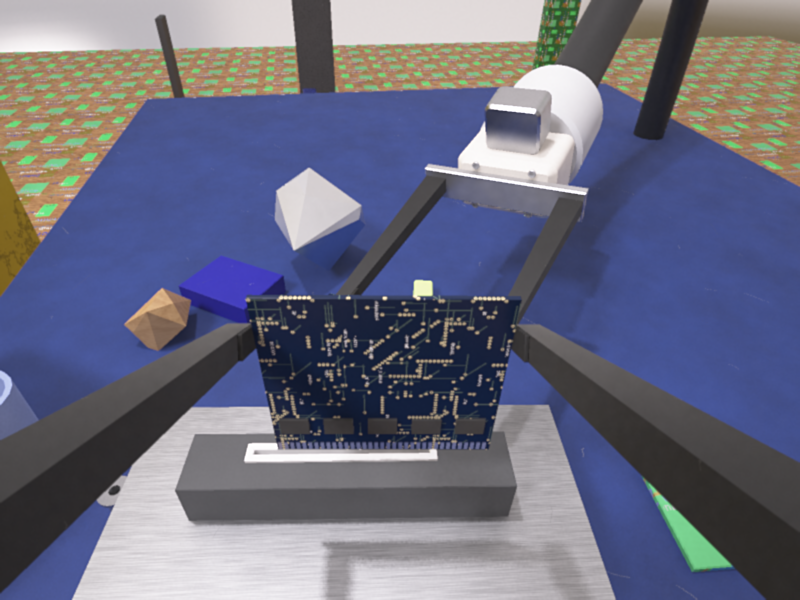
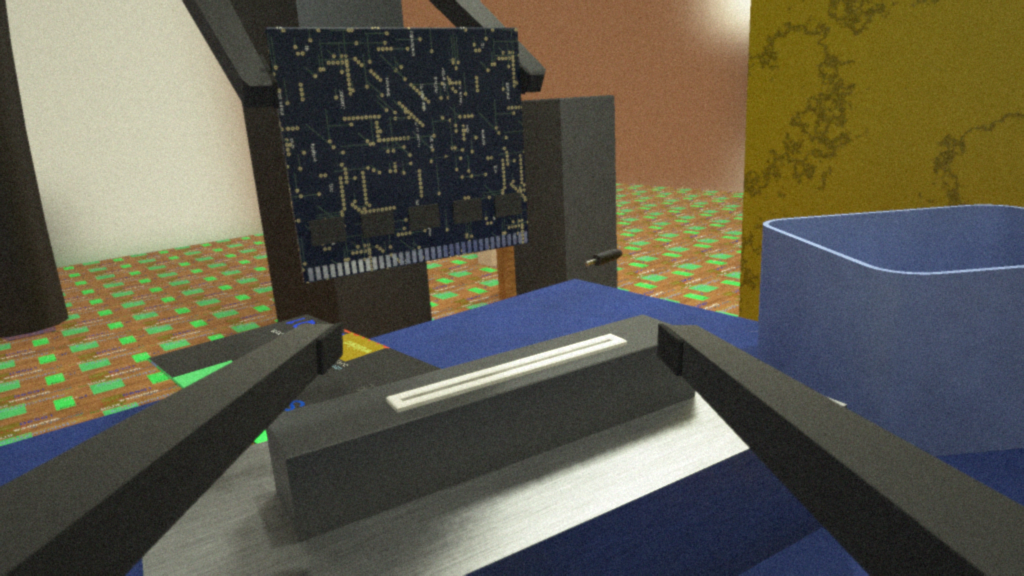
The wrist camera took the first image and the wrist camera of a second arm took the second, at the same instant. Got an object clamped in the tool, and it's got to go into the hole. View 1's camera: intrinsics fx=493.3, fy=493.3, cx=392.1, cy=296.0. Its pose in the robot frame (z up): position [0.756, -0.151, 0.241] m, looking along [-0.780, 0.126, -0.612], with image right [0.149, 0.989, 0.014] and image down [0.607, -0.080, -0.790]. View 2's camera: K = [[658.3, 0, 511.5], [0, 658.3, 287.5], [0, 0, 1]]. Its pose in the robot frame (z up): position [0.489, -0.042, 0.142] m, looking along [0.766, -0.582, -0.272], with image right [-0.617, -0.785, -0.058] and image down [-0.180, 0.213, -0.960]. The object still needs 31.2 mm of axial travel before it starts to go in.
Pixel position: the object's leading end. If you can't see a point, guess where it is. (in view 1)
(383, 447)

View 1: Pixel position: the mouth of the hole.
(342, 450)

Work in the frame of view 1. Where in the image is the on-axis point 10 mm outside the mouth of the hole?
(340, 435)

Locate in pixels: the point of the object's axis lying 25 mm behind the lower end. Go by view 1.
(383, 398)

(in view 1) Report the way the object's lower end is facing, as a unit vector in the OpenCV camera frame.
[-0.01, 0.79, 0.61]

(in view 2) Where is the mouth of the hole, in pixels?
(515, 366)

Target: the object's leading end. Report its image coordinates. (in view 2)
(425, 261)

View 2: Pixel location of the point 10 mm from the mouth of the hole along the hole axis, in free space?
(513, 334)

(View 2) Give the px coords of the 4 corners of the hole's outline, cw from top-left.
(402, 396), (607, 338), (612, 340), (405, 399)

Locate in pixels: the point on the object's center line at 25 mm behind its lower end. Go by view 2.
(417, 176)

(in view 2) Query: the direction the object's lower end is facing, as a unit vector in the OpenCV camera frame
[0.06, 0.96, 0.27]

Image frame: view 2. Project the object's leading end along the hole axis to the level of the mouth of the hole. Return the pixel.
(434, 359)

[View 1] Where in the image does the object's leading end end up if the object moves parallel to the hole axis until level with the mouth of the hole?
(383, 497)

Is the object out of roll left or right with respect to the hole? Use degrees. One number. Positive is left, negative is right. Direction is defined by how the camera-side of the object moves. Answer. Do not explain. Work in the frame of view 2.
0.6

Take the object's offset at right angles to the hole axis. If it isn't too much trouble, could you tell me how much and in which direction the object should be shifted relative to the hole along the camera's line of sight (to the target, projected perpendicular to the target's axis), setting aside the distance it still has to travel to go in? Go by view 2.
11.3 mm toward the camera

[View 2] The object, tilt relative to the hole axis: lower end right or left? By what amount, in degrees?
0.0°

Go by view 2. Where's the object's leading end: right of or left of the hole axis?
left

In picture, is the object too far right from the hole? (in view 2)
No
